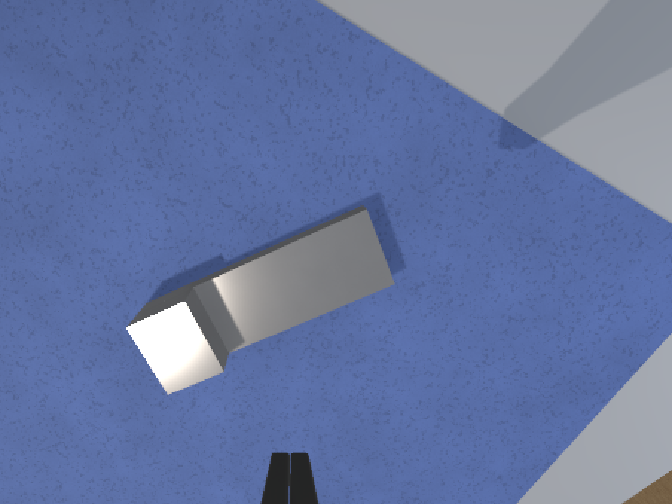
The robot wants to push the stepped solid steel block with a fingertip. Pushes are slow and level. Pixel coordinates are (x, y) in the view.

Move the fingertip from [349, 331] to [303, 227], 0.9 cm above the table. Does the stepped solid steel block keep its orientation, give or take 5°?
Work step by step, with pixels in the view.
In the view, it goes mostly up.
The center of mass is at [241, 307].
The push's line passes right of the center of mass.
Pushing up, right of the center of mass, turns it counterclockwise.
Answer: No.
